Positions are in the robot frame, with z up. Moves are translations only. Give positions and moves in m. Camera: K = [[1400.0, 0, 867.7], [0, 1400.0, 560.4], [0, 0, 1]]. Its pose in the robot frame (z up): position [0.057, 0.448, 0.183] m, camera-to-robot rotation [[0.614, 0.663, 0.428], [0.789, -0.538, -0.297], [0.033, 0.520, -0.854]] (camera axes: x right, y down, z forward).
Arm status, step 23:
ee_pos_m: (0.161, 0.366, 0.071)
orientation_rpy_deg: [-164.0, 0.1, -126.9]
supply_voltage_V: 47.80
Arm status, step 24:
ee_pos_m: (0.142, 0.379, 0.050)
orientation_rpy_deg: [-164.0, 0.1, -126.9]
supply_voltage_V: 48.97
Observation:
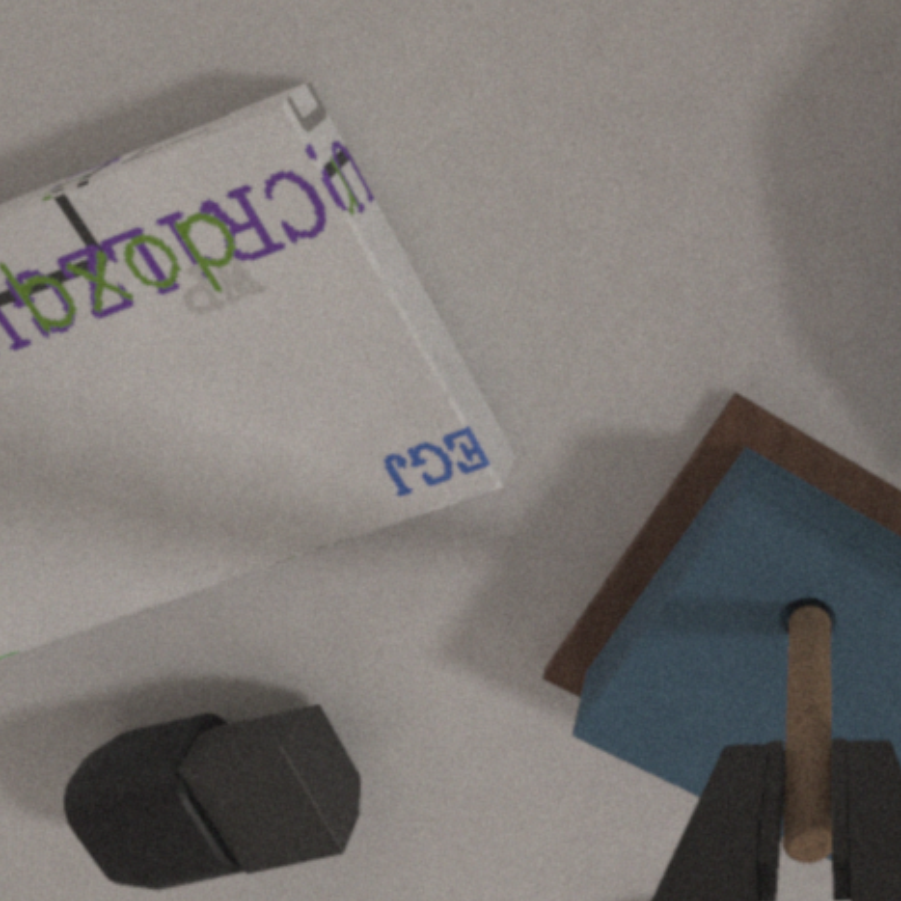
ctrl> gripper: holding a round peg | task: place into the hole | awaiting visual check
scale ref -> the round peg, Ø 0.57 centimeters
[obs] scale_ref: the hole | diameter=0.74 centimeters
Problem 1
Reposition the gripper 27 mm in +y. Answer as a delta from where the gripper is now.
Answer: (0.000, 0.027, 0.000)
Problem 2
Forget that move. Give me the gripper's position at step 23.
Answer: (0.161, 0.366, 0.071)
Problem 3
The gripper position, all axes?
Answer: (0.142, 0.379, 0.050)
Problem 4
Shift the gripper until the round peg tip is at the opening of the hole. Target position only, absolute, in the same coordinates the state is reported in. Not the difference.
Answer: (0.142, 0.379, 0.050)
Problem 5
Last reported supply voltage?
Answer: 48.97 V
